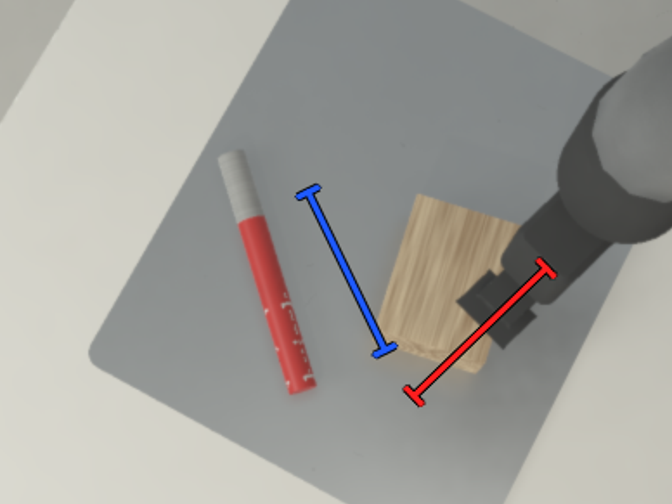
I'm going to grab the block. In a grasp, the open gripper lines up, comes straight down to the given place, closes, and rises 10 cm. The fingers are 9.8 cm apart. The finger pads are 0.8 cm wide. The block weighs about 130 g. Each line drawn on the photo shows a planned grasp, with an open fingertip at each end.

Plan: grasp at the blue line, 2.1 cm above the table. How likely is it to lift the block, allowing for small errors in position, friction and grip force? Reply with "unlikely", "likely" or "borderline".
unlikely
